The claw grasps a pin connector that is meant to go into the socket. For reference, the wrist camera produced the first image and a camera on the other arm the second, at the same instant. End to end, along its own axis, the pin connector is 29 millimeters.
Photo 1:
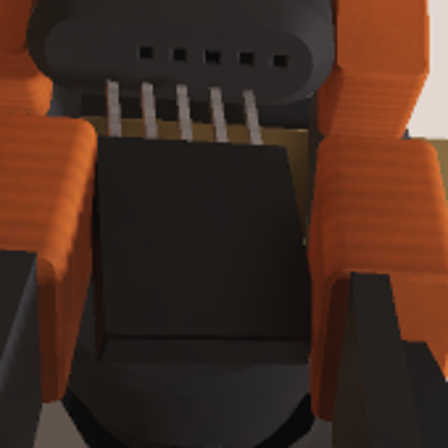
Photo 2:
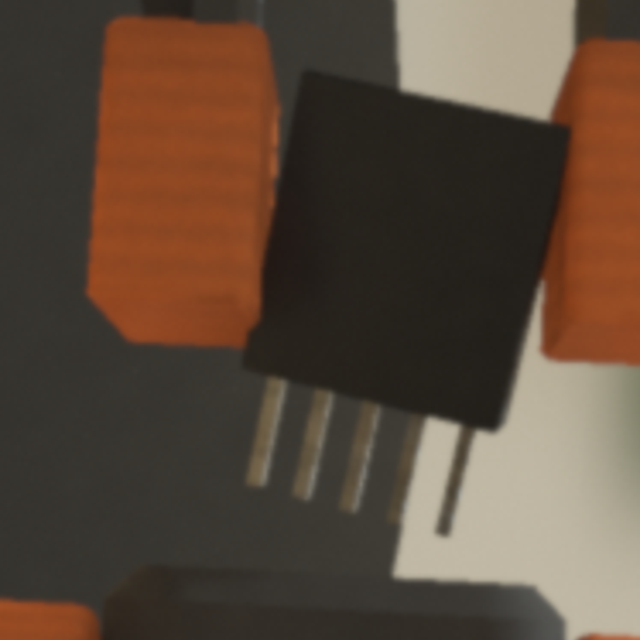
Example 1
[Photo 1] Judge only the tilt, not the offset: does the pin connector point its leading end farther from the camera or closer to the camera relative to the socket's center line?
closer
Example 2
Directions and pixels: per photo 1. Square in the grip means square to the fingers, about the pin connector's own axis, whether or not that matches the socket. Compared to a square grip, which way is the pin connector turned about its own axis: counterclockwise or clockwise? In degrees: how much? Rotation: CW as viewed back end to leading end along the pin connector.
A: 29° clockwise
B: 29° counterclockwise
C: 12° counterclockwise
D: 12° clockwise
D
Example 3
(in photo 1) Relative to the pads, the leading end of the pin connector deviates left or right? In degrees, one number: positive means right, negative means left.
-10
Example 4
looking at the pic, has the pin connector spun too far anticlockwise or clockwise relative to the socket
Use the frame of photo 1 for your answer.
clockwise
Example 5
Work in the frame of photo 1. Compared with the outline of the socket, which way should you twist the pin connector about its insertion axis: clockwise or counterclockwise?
Twist it counterclockwise.
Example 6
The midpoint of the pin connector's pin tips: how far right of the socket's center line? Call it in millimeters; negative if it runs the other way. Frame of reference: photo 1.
-2.8
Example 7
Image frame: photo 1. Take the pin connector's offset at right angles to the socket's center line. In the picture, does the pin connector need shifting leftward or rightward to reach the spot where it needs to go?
It needs shifting rightward.
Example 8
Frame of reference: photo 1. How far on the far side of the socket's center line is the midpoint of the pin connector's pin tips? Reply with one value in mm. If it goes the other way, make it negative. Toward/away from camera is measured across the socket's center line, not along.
1.3
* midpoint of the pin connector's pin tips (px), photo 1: (180, 89)
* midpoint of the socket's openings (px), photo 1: (212, 57)
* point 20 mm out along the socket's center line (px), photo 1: (199, 172)
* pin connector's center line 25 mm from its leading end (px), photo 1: (205, 310)
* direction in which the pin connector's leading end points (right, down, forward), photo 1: [-0.12, -0.70, 0.70]
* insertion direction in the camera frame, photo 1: [0.03, -0.47, 0.88]
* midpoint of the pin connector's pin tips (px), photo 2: (347, 509)
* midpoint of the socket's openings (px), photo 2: (385, 578)
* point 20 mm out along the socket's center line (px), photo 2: (399, 302)
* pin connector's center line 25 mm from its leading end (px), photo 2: (427, 158)
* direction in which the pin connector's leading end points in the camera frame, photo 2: [-0.21, 0.96, 0.20]
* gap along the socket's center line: 4.7 mm
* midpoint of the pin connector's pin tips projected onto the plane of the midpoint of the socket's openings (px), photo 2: (344, 575)
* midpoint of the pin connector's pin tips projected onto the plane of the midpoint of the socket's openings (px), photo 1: (183, 65)
